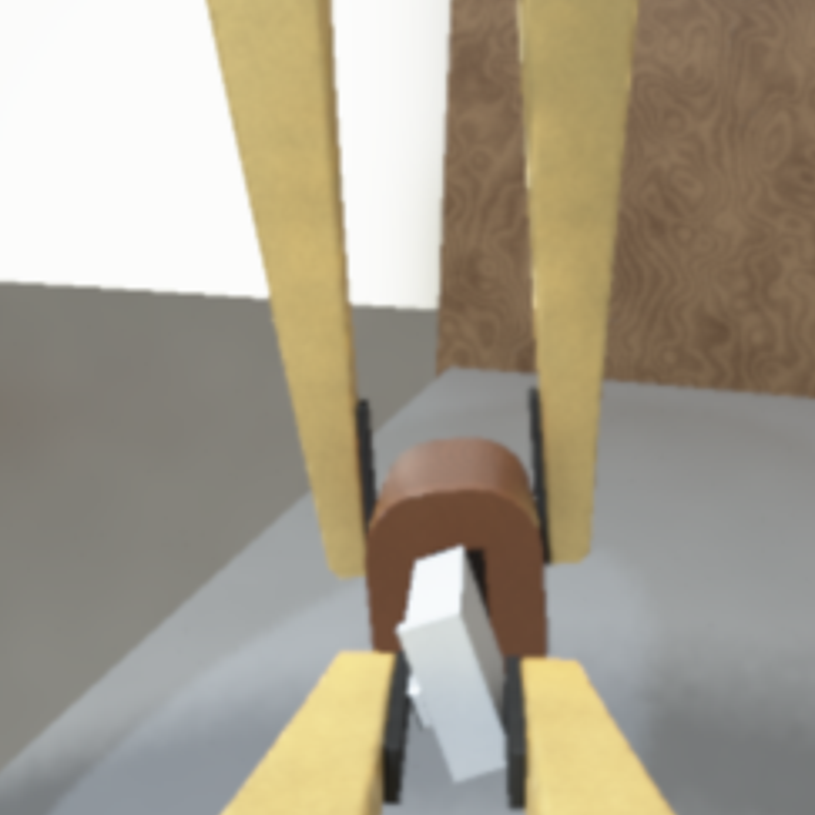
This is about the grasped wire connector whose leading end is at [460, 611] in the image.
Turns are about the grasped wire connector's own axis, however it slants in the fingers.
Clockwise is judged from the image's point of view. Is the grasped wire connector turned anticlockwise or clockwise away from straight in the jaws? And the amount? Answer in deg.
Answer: 21 degrees anticlockwise
